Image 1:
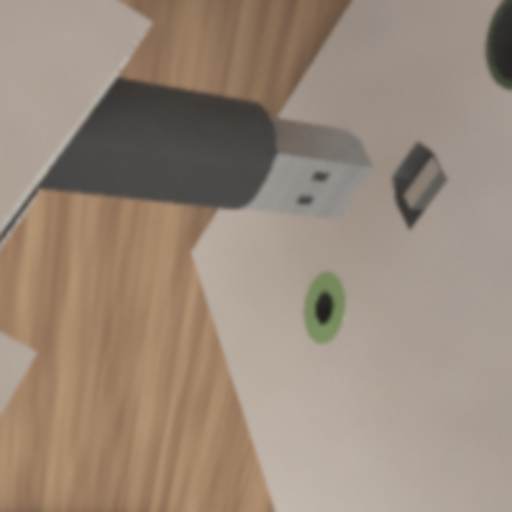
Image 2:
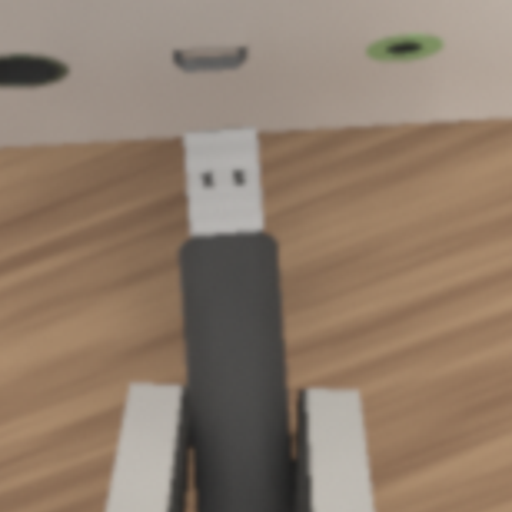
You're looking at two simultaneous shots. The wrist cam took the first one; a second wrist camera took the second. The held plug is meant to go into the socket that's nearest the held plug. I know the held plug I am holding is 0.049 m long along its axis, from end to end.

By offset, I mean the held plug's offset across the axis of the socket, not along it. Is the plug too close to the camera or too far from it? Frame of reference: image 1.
Too far
